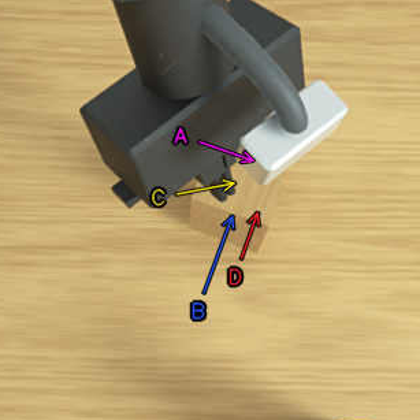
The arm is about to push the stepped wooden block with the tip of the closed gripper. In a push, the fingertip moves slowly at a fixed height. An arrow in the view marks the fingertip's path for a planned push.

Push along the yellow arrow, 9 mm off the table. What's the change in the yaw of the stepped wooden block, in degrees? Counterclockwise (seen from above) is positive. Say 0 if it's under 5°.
-33
